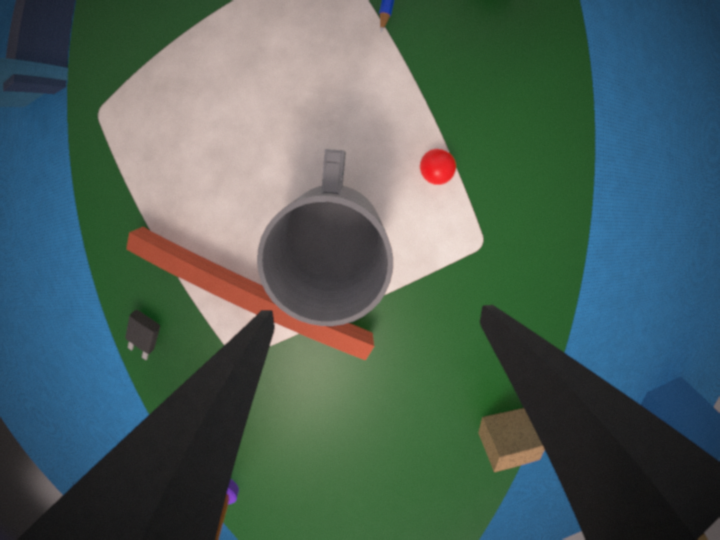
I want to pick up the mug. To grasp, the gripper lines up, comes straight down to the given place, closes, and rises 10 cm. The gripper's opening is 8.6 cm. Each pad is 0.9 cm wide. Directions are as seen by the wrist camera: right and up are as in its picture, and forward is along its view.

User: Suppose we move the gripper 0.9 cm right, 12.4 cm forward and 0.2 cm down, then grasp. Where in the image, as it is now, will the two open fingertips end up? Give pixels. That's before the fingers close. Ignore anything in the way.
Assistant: (327, 297) and (434, 295)

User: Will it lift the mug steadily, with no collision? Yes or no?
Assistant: No

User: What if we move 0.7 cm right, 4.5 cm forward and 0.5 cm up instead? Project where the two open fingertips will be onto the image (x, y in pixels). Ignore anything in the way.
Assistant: (308, 296) and (463, 293)

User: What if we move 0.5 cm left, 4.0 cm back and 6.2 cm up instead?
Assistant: (230, 131) and (505, 131)

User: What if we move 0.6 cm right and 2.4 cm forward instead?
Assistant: (299, 311) and (474, 307)

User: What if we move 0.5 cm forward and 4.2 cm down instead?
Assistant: (281, 407) and (470, 400)
